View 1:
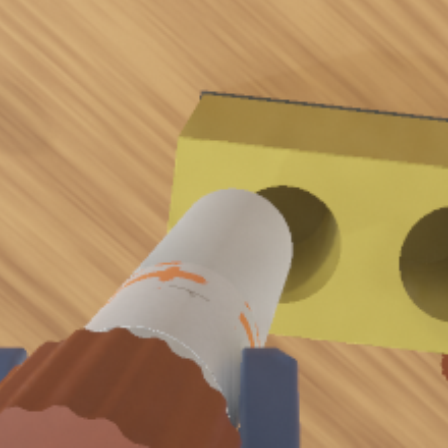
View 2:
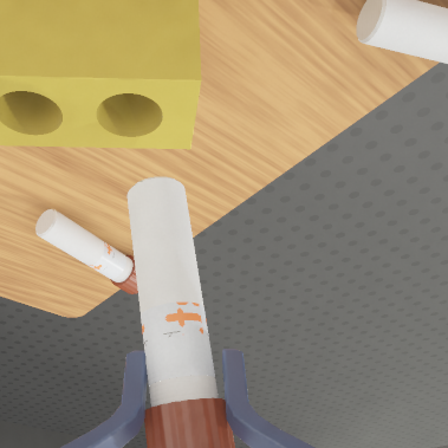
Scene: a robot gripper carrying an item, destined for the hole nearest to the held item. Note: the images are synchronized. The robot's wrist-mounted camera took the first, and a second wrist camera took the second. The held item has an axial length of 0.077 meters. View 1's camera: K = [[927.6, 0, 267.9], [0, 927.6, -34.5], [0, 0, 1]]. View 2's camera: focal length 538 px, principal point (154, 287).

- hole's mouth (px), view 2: (129, 116)
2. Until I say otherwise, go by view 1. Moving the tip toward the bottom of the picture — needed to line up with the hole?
yes
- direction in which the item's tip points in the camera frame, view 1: [0.12, 0.03, 0.99]
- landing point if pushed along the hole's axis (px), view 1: (239, 208)
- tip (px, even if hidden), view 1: (234, 245)
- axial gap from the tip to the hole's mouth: 22.6 mm
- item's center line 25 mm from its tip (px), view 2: (166, 268)
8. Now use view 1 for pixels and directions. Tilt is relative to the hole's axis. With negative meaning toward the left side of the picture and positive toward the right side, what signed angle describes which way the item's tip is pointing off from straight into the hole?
+7°
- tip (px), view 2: (155, 191)
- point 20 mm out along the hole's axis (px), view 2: (128, 173)
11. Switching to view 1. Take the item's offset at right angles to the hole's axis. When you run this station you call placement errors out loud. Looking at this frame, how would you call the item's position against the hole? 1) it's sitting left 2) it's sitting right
1
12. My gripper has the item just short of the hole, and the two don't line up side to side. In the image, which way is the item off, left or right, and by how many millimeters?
Left, 7.4 mm
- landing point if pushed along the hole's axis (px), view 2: (155, 127)
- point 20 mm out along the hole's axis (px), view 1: (285, 281)
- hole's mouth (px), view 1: (282, 244)
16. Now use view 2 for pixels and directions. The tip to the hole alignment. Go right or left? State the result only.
left
